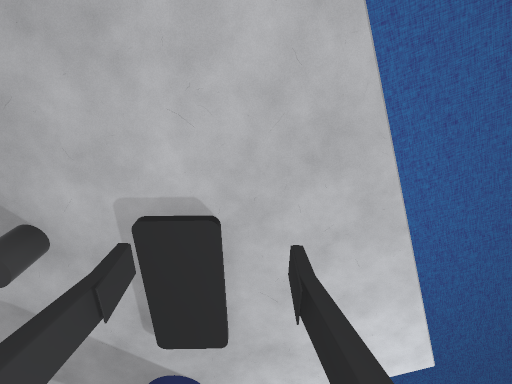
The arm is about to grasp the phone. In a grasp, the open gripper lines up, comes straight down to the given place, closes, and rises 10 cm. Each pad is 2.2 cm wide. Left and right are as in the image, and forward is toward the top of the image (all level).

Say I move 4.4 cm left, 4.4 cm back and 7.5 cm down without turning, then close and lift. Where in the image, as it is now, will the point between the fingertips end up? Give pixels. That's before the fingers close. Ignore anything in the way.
[178, 247]

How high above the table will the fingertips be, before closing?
0.3 cm

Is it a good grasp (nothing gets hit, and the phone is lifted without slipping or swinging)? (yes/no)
yes
